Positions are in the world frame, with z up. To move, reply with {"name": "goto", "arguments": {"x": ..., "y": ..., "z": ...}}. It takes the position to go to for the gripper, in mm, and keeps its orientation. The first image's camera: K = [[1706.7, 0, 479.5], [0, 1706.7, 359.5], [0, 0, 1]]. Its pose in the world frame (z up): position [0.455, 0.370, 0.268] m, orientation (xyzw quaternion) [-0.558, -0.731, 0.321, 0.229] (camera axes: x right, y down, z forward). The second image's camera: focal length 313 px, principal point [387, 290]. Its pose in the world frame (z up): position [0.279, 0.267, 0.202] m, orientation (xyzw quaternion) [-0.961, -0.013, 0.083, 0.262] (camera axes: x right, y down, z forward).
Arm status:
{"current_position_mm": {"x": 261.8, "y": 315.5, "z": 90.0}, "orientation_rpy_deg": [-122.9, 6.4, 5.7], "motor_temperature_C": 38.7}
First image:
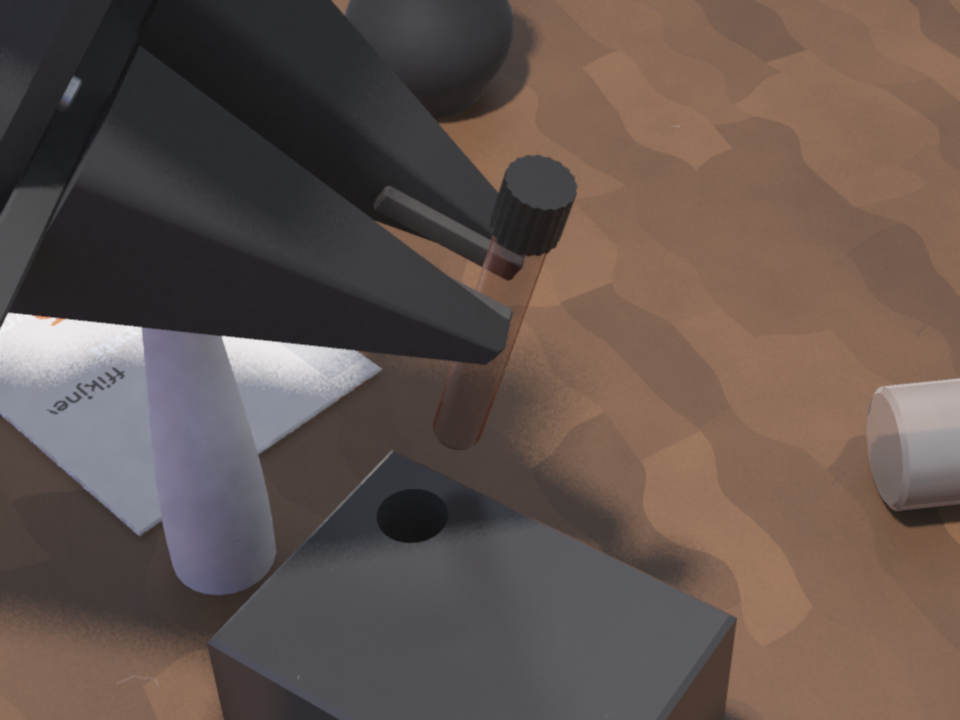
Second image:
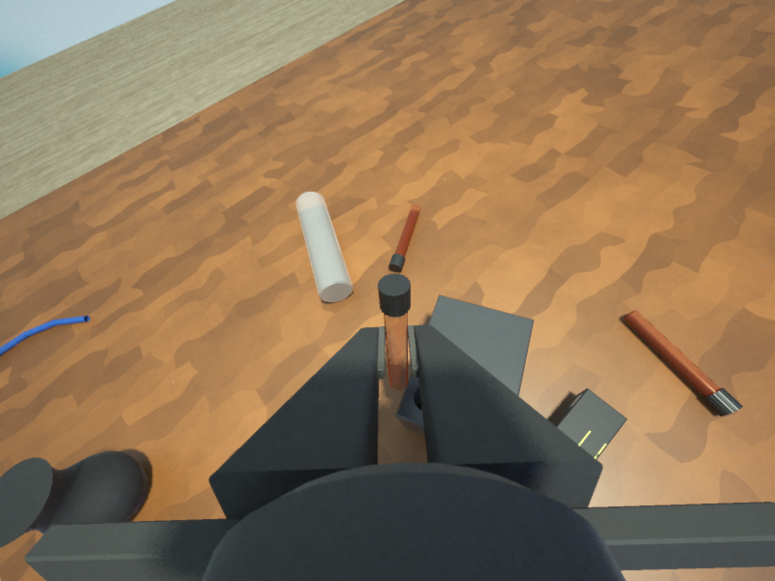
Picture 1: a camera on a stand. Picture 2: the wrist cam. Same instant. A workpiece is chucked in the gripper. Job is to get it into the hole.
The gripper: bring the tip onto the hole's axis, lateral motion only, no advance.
{"name": "goto", "arguments": {"x": 274.4, "y": 310.9, "z": 90.0}}

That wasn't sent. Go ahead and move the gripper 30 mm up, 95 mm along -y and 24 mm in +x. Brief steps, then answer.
Now at {"x": 261.8, "y": 315.5, "z": 90.0}
Move by {"x": 24.0, "y": -95.0, "z": 30.0}
x: 261.8 + 24.0 = 285.8
y: 315.5 - 95.0 = 220.5
z: 90.0 + 30.0 = 120.0
=> {"name": "goto", "arguments": {"x": 285.8, "y": 220.5, "z": 120.0}}
